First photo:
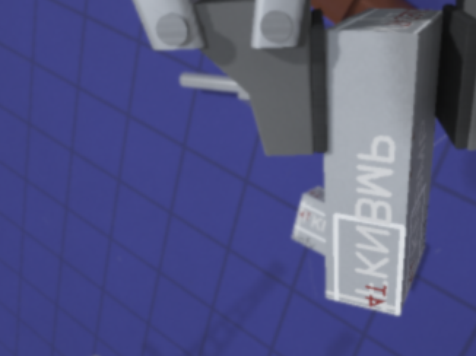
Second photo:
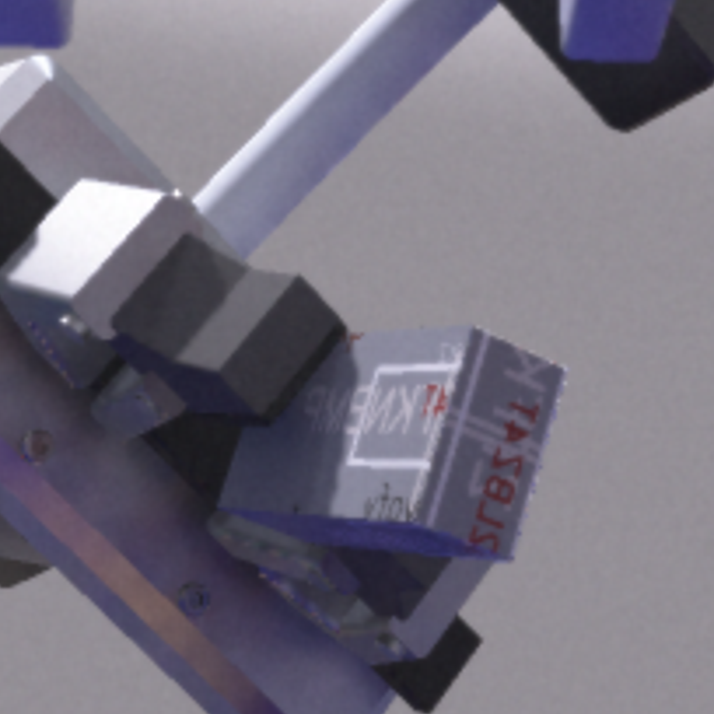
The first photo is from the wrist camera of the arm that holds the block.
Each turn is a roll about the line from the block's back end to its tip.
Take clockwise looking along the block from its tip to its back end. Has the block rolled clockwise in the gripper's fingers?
No

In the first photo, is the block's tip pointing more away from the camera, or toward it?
Away

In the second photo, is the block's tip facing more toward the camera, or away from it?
Toward

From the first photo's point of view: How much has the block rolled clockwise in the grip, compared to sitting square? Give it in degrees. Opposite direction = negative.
+22
